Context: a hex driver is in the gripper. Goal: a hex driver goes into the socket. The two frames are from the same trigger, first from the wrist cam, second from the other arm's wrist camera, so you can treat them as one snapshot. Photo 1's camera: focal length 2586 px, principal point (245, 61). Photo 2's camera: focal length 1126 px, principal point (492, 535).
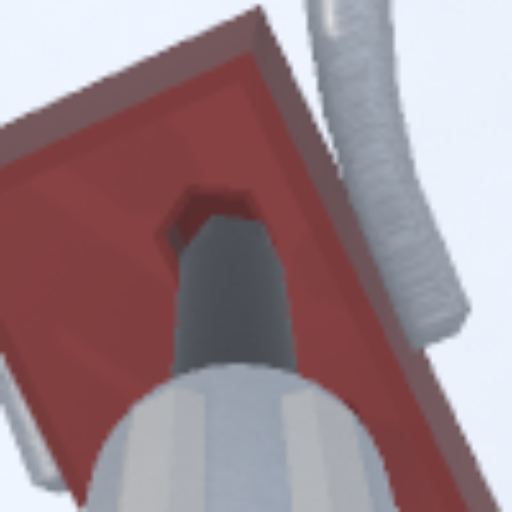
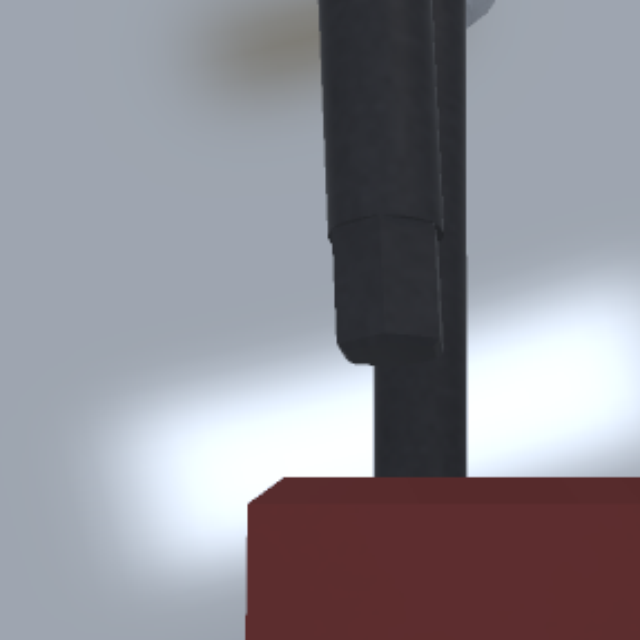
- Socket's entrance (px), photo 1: (215, 240)
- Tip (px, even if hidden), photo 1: (231, 260)
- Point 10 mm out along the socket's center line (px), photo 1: (211, 262)
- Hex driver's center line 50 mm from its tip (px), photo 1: (235, 387)
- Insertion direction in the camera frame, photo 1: [0.03, -0.13, 0.99]
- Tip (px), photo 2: (391, 355)
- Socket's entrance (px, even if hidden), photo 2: (416, 501)
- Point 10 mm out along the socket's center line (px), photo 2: (416, 379)
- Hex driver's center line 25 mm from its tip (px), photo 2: (378, 62)
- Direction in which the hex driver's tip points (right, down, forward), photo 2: [0.05, 0.99, -0.09]
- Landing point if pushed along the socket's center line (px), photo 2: (391, 501)
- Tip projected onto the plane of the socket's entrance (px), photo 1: (235, 234)
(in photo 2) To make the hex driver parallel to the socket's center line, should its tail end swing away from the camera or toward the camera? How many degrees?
0°
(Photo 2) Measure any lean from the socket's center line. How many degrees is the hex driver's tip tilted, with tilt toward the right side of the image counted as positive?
3°
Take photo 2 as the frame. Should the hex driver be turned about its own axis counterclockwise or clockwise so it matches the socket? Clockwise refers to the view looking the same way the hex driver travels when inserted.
Counterclockwise
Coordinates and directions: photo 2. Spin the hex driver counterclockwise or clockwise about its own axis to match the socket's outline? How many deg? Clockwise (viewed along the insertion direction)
Counterclockwise, 4°
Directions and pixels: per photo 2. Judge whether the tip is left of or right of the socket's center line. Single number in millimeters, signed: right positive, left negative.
-2.0
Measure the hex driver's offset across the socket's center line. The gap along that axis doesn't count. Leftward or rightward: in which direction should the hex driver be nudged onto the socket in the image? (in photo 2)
Rightward
